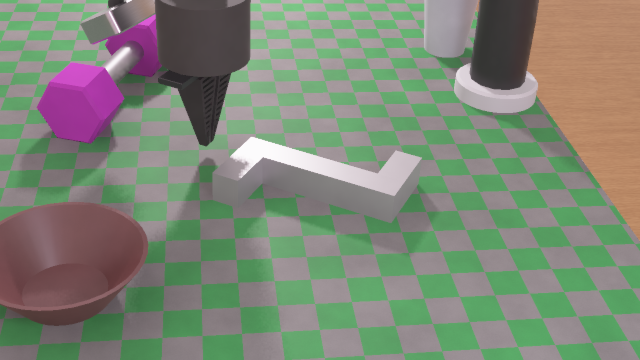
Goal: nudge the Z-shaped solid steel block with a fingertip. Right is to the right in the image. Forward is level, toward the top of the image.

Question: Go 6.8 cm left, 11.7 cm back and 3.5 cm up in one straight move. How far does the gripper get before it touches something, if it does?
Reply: All the way
